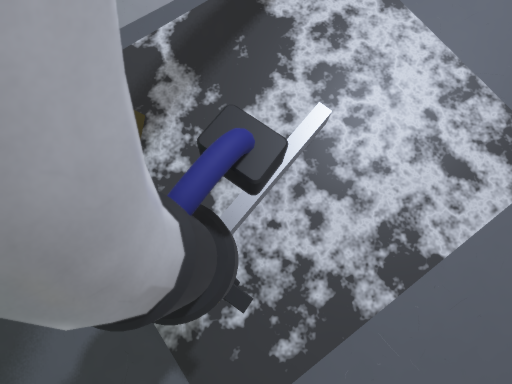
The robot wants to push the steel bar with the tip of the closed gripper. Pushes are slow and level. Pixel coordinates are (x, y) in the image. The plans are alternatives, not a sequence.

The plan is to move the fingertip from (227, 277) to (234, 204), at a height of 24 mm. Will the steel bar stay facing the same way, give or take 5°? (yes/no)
no

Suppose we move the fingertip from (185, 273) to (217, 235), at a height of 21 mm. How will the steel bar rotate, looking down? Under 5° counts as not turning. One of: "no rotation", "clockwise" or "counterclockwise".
no rotation

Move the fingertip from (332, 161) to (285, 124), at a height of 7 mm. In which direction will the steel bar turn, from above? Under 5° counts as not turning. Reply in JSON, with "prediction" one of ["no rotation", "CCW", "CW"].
{"prediction": "CCW"}

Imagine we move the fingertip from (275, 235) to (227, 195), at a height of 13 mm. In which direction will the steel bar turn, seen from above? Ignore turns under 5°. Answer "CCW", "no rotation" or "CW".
CW

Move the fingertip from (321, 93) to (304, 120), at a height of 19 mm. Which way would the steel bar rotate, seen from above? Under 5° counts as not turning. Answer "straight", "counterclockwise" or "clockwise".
straight

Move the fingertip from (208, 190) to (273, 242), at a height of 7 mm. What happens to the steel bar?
It slides, and turns counterclockwise by about 35° (seen from above).

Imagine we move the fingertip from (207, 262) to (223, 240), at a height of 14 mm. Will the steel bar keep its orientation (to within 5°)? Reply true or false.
true

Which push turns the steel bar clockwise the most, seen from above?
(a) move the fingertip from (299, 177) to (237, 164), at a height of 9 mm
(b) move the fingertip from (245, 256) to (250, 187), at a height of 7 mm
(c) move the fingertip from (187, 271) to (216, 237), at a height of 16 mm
(b)
